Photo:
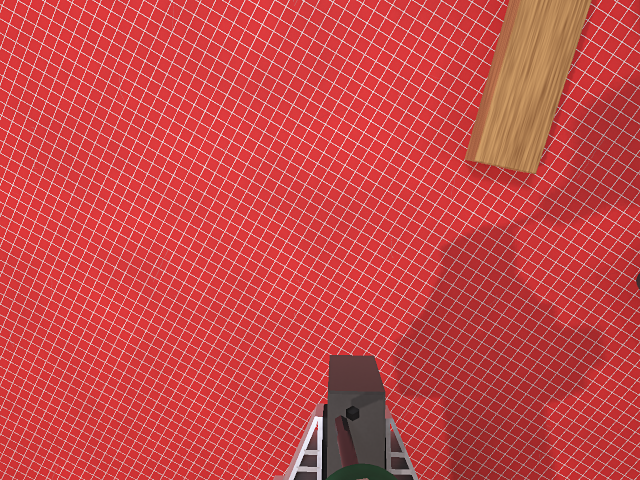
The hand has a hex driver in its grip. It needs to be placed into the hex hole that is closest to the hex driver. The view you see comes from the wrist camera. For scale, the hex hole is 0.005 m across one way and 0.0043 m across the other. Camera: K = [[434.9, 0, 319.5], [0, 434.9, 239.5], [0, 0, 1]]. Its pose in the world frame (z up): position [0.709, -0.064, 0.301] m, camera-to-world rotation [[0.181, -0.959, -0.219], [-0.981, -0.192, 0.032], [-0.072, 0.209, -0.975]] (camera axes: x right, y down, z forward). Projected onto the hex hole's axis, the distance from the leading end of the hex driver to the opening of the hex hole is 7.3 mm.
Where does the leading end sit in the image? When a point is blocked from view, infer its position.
[340, 421]

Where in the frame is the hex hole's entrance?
[352, 413]

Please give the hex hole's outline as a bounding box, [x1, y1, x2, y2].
[345, 406, 359, 420]

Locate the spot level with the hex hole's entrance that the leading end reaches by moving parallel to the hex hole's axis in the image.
[340, 411]

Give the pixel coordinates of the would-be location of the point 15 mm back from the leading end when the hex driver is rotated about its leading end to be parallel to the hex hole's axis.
[341, 446]

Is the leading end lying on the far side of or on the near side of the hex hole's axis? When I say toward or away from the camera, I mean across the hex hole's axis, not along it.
near side

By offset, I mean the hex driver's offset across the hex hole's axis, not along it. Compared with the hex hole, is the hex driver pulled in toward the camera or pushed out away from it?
Pulled in

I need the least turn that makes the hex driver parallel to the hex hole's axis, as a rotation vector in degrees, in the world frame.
[-5, 0, 1]

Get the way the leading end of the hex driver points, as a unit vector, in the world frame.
[-0.20, 0.09, -0.98]

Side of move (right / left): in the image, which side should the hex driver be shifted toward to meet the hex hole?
Right

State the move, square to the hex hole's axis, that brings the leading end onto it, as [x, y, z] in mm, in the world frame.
[0.2, -3.9, 0.0]

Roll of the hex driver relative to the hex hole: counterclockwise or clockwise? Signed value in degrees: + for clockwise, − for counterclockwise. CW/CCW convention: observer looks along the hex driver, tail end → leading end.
0.0

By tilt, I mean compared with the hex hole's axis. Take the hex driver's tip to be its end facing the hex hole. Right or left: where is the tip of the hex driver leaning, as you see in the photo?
left

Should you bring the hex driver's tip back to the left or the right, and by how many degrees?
The right, 5.0°

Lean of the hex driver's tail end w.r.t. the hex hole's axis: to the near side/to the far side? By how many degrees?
far side, 1.2°

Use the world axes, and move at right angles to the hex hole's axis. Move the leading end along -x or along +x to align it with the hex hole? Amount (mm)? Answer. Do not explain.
0 mm
